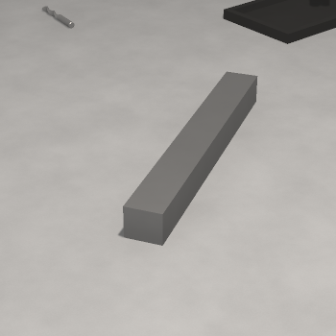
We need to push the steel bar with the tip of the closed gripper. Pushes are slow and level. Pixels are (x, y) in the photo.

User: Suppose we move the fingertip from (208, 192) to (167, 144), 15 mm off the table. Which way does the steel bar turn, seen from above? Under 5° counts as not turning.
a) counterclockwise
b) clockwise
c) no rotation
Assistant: b
